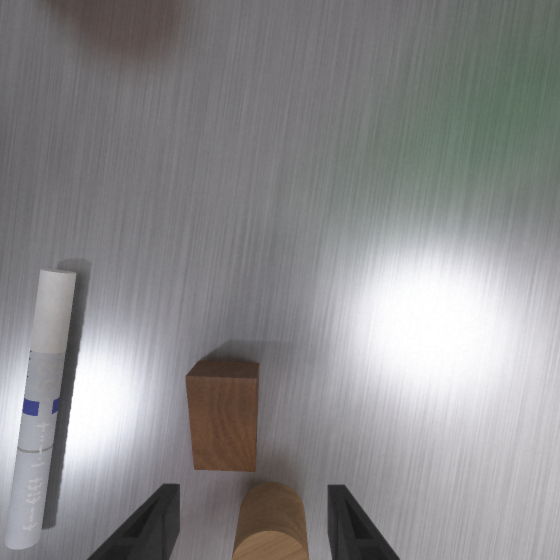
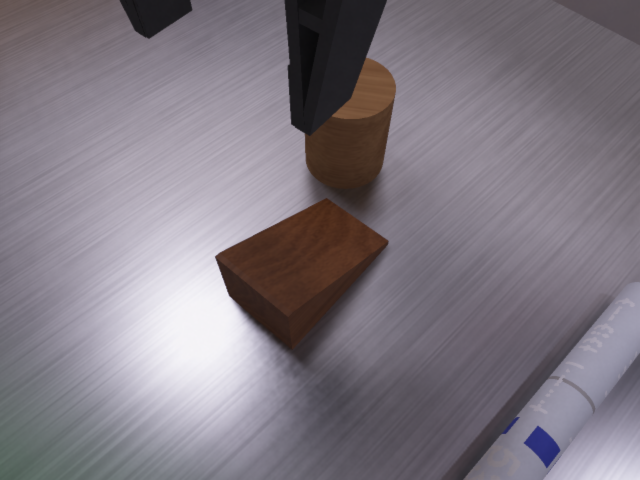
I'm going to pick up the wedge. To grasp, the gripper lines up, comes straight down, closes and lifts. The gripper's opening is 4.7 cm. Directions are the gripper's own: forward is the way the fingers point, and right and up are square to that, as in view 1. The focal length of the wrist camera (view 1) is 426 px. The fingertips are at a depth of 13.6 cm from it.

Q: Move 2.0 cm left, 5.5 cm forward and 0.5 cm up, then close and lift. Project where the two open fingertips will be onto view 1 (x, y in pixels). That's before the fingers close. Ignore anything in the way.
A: (165, 424) and (270, 425)

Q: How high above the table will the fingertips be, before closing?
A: 3.4 cm

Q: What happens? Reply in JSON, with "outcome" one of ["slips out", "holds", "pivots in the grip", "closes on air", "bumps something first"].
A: {"outcome": "closes on air"}

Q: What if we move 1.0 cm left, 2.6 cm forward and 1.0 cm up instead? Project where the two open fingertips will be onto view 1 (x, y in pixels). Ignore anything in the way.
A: (170, 441) and (294, 442)

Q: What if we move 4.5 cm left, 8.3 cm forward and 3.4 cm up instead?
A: (129, 347) and (221, 348)
